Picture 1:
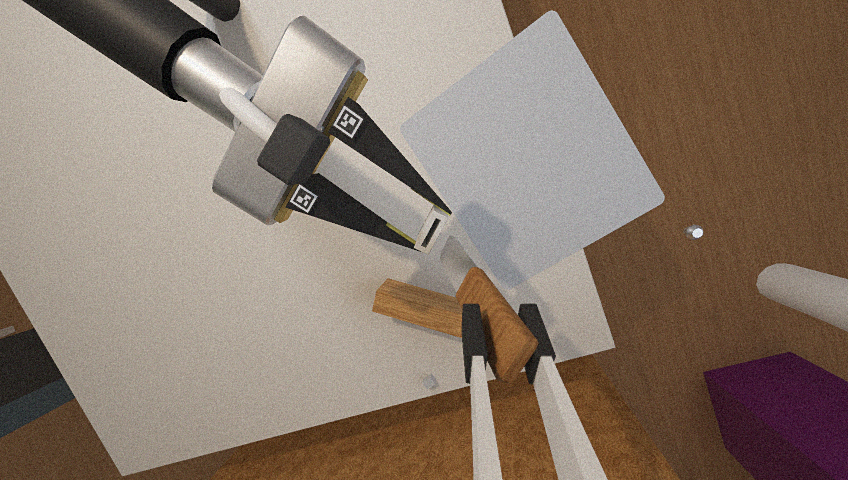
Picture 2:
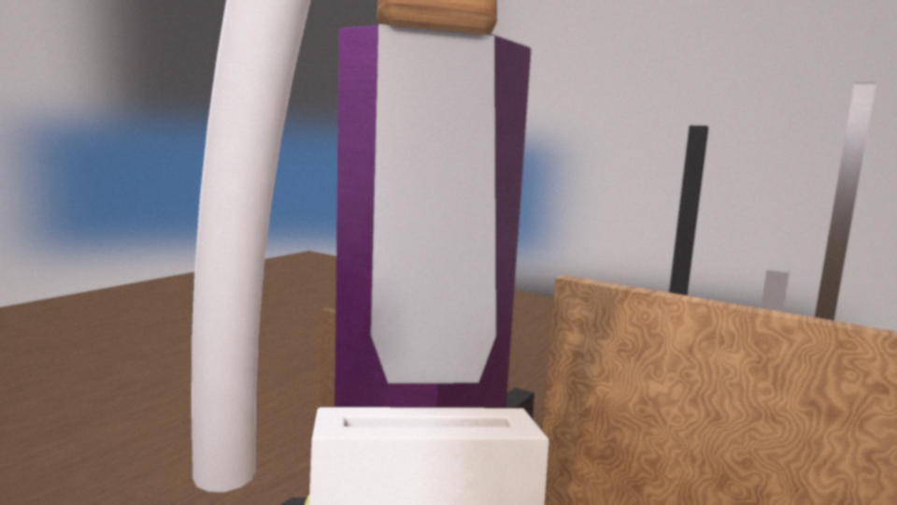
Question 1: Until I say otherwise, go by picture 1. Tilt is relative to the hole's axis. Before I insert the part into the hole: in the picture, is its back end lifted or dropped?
Dropped

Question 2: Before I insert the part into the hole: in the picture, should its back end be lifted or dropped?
Lifted

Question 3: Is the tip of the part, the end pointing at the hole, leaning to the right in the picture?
No

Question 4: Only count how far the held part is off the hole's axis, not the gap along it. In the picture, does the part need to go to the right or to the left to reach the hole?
It needs to go to the left.

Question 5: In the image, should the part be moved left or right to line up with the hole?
Left

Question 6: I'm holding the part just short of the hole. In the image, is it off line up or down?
down

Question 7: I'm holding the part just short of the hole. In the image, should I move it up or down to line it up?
up

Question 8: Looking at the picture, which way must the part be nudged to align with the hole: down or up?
Up

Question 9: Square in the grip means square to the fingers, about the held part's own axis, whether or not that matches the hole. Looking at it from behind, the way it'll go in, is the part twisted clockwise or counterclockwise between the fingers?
clockwise
